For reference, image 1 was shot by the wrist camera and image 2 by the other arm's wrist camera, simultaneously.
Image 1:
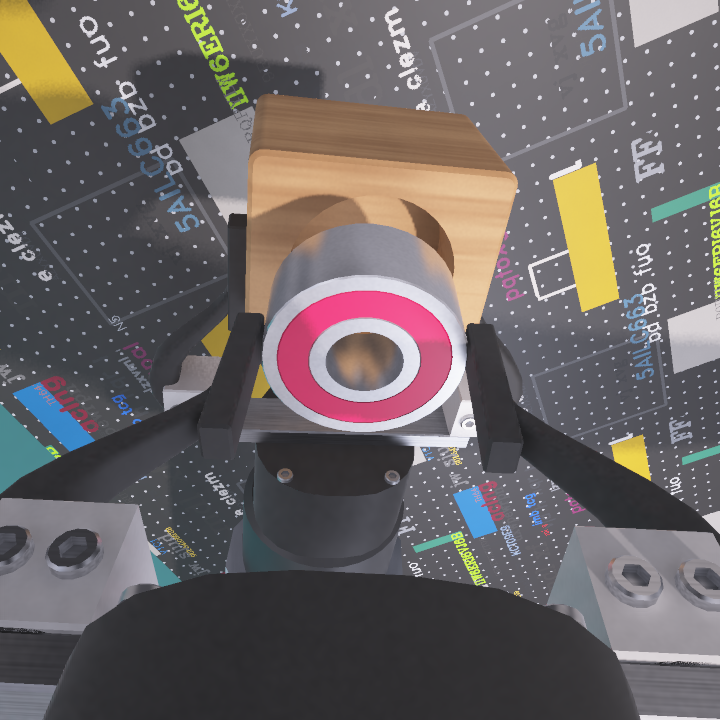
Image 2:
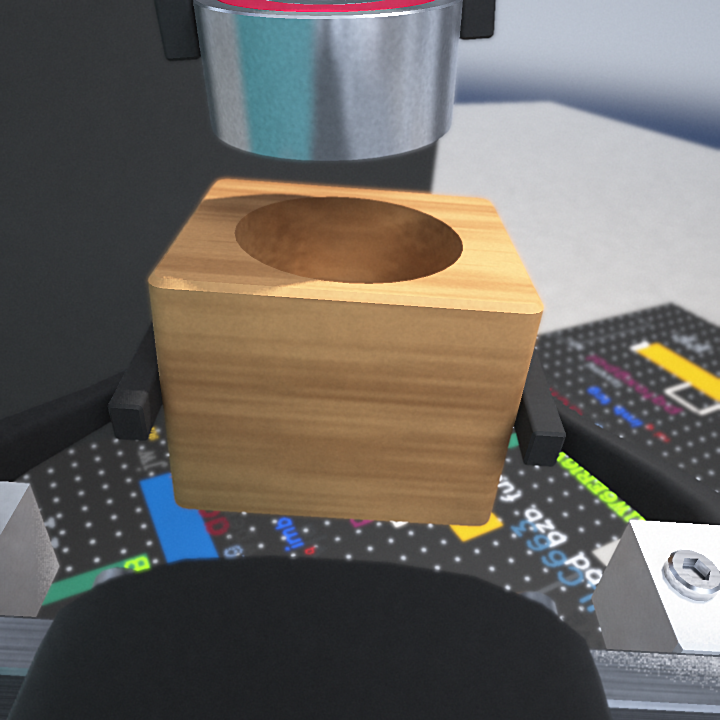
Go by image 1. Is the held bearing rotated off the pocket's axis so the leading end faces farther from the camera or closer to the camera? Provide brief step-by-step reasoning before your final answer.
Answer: If it were straight, the held bearing would be seen about 32° from end-on
It's seen about 36° from end-on
Its tail end leans 36 - 32 = 4° farther from the camera, so its leading end points closer to the camera
So: closer

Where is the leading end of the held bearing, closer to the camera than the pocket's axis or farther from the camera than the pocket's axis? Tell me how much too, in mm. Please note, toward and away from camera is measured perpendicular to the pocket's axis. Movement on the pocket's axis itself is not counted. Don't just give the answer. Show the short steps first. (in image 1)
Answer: Image 1: leading end at (363, 306), pocket at (371, 275)
Image 2: leading end at (332, 118), pocket at (349, 233)
Let g be the gap along the axis, d the offset away from image 1's camera, and s the offset to the right in image 1
s ≈ -3.2 mm
In image 1 it looks 6.0 mm out along the axis: 0.5 g + 0.87 d + 0.02 s = 6.0
In image 2 it looks 18.6 mm out along the axis: 0.93 g - 0.35 d + 0.11 s = 18.6
Solving: g = 18.9 mm, d = -3.9 mm
So: 3.9 mm closer

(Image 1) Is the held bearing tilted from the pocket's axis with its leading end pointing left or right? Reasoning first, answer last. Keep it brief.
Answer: Leading end at (363, 306)
10 mm back along its center line: (363, 335)
If it were straight, that would be at (368, 332)
The difference has a component of 4.7 px left
At about 4.95 px/mm, that's 4.7 / 4.95 = 0.9 mm
Its tail end leans asin(0.9 / 10) = 5° that way, so its leading end points right
So: right
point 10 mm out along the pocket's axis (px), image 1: (375, 297)
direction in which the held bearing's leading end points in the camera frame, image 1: [-0.01, -0.66, 0.75]
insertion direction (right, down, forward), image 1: [-0.09, -0.59, 0.80]
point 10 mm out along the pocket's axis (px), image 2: (353, 178)
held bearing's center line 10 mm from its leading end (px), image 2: (330, 53)
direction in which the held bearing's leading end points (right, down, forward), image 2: [0.00, 0.79, 0.61]
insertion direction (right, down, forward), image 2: [-0.07, 0.84, 0.54]
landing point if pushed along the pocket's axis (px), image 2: (327, 226)
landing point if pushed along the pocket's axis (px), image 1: (355, 264)

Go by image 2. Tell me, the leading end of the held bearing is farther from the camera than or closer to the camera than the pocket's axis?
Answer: farther

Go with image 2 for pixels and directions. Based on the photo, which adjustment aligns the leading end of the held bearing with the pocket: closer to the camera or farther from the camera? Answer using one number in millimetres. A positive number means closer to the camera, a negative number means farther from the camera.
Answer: 2.8

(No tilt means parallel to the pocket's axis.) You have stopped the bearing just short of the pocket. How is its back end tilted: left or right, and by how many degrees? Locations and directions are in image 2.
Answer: Left, 4°

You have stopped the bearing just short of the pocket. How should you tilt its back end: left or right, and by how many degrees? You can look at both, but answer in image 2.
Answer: Right, 4°
